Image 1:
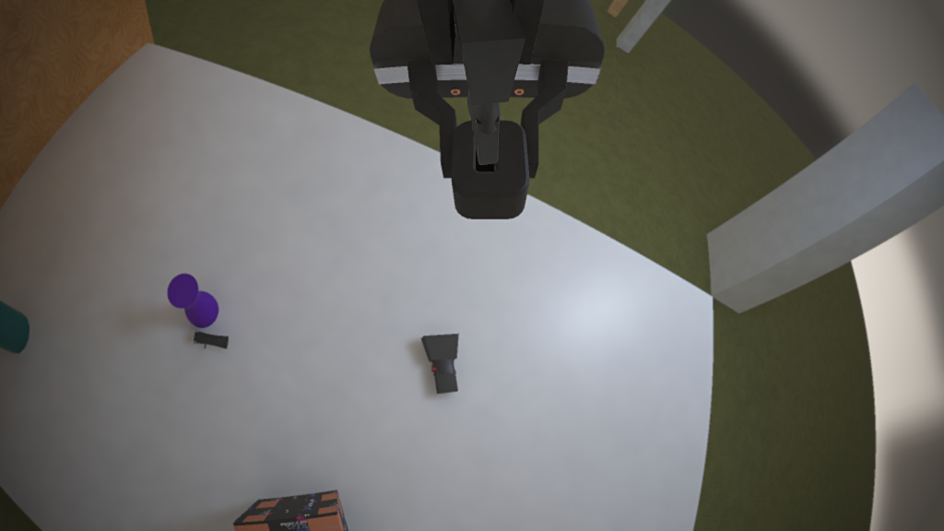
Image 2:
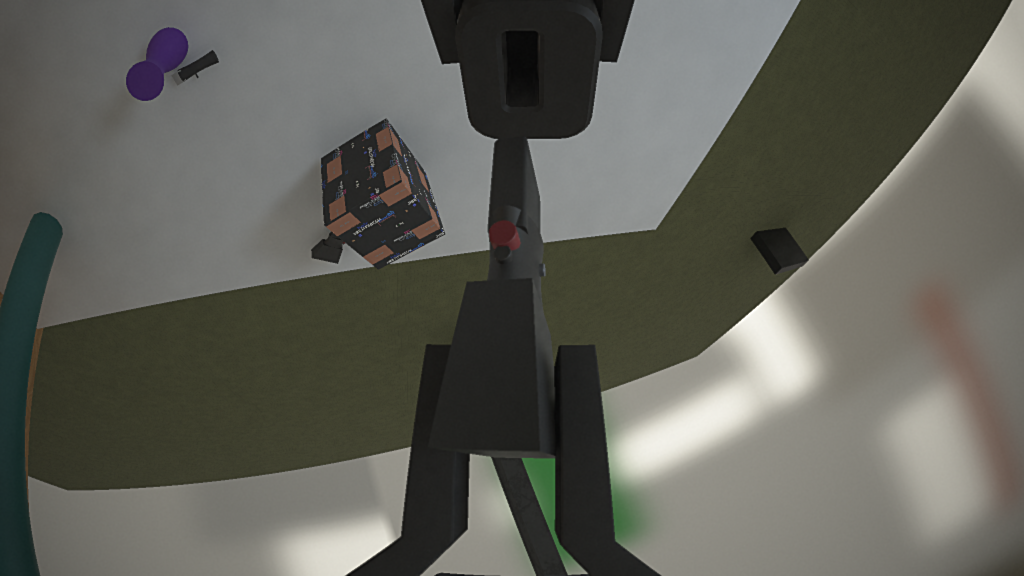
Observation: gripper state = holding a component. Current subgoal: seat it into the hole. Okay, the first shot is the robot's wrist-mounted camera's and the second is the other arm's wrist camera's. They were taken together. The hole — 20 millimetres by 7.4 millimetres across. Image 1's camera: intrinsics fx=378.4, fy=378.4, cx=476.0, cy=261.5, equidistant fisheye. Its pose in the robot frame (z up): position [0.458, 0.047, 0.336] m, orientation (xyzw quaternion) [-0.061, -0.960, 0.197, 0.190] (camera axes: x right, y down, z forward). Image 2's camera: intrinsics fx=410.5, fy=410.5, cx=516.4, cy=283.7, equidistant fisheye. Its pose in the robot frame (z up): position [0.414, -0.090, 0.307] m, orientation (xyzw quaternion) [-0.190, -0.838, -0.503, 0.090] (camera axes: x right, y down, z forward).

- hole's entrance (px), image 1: (485, 149)
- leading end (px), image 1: (484, 142)
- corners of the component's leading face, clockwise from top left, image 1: (471, 123), (488, 121), (497, 163), (479, 165)
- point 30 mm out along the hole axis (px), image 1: (485, 92)
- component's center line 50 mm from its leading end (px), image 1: (481, 10)
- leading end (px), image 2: (519, 169)
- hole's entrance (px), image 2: (521, 73)
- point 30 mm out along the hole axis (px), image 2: (520, 183)
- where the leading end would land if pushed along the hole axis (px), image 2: (519, 112)
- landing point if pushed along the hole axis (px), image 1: (484, 172)

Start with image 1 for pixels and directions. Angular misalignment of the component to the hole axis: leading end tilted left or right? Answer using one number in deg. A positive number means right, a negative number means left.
1

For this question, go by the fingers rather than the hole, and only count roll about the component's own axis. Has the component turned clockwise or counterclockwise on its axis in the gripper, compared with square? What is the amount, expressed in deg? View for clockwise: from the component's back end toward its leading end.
counterclockwise, 8°

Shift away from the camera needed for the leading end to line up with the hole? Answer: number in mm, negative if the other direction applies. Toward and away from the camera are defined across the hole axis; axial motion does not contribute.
11

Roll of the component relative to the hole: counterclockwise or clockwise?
counterclockwise

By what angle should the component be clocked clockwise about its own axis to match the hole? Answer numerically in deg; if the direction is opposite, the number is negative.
8

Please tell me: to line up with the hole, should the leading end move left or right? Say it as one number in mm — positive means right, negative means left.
1

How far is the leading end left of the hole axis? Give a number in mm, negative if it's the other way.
1
